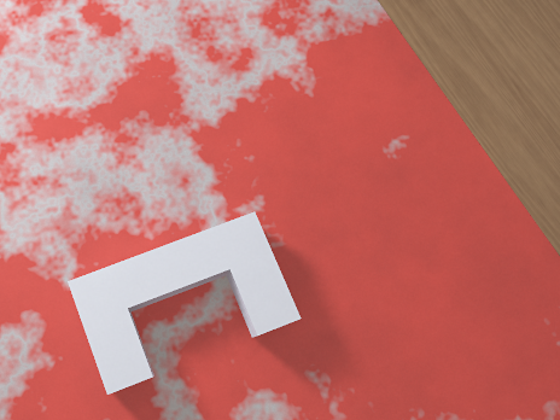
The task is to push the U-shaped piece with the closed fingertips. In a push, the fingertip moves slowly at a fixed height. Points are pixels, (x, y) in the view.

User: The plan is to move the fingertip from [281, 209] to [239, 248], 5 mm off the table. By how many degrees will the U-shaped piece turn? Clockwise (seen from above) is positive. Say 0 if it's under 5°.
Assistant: 0
